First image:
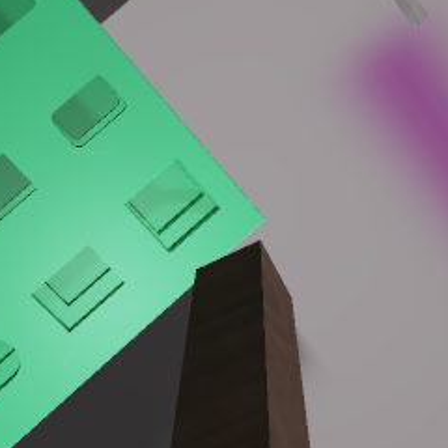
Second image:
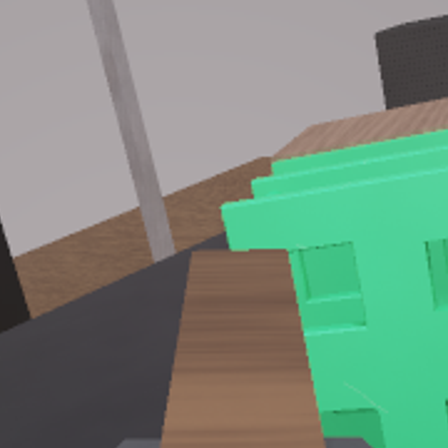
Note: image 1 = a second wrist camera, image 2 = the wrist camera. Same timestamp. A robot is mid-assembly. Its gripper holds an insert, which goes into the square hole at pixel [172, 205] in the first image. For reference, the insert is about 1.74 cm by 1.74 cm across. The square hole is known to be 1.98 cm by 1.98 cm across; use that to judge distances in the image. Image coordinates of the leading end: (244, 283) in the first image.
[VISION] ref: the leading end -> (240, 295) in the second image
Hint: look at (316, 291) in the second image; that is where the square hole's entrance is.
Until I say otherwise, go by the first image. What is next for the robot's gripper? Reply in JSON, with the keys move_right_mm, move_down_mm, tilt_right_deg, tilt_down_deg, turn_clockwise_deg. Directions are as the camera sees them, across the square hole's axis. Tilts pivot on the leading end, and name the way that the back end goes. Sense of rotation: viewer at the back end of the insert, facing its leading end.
{"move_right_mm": -10.4, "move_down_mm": -11.3, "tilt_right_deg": 14, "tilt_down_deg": -10, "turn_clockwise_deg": -12}
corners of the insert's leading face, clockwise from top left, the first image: (196, 269), (260, 239), (291, 297), (228, 325)
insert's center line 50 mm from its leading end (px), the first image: (243, 411)
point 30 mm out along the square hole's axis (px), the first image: (190, 226)
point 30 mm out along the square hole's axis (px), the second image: (282, 339)
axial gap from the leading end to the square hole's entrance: 46.0 mm
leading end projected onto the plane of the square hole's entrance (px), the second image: (300, 227)
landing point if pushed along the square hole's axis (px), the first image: (207, 240)

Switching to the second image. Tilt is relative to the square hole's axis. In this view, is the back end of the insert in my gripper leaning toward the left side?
No

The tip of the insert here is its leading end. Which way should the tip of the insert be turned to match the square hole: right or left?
Right

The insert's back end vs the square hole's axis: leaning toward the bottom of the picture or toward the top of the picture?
up

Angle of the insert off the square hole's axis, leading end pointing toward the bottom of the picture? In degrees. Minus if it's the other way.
4
